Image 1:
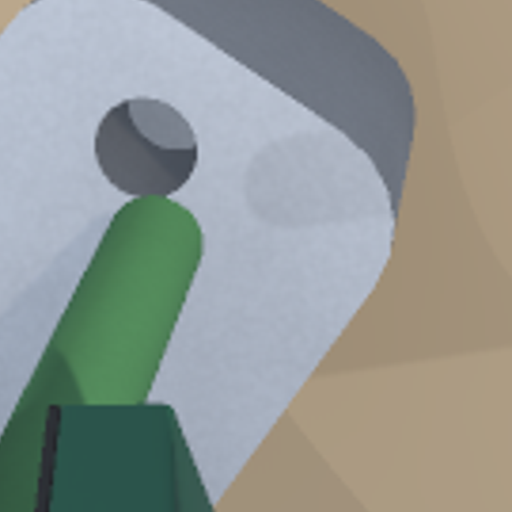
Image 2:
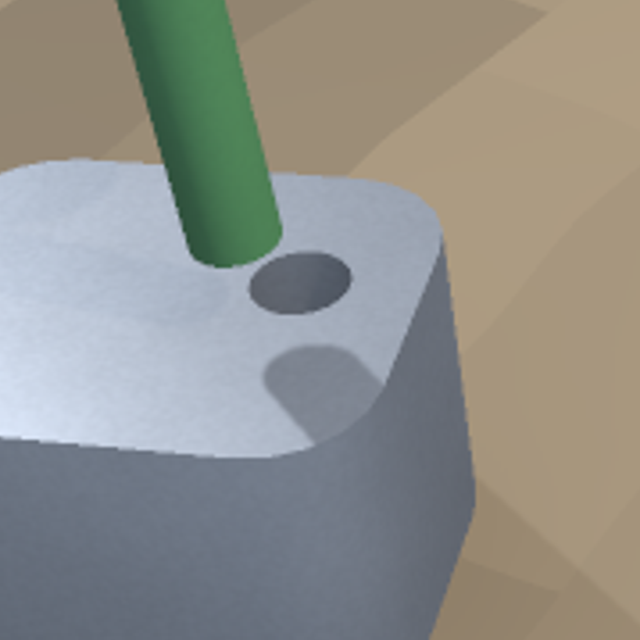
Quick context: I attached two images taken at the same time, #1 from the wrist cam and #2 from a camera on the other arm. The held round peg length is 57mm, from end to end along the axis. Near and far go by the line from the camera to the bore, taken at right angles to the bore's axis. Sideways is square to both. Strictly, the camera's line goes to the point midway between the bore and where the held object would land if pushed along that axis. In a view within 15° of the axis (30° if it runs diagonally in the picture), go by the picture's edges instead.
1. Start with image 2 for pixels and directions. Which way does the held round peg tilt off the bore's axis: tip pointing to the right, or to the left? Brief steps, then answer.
Tip at (235, 237)
20 mm back along its center line: (176, 19)
If it were straight, that would be at (191, 15)
The difference has a component of 15.6 px to the left
At about 13.93 px/mm, that's 15.6 / 13.93 = 1.1 mm
Its back end leans asin(1.1 / 20) = 3° that way, so its tip points to the right
Final answer: Right
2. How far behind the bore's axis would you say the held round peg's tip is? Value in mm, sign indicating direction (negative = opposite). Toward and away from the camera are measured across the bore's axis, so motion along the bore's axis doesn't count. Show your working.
Image 2: tip at (235, 237), bore at (300, 282)
Image 1: tip at (155, 241), bore at (145, 148)
Let g be the gap along the axis, d the offset away from image 2's camera, and s the offset to the right in image 2
s ≈ -4.4 mm
In image 2 it looks 4.3 mm out along the axis: 0.8 g + 0.59 d + 0.01 s = 4.3
In image 1 it looks 4.4 mm across the axis (right is positive): -0.92 d - 0.4 s = 4.4
Solving: g = 7.5 mm, d = -2.9 mm
Final answer: -2.9
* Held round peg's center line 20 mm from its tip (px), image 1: (99, 366)
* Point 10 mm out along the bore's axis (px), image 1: (118, 191)
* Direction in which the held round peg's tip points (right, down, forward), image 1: [-0.01, -0.40, 0.92]
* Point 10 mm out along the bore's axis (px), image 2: (282, 181)
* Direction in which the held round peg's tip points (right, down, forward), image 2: [0.11, 0.73, 0.68]
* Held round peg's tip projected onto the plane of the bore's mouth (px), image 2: (250, 314)
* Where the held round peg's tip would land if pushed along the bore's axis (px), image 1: (174, 207)
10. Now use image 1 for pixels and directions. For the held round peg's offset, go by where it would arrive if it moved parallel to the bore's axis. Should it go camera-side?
Yes.
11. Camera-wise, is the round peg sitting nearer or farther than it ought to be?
farther
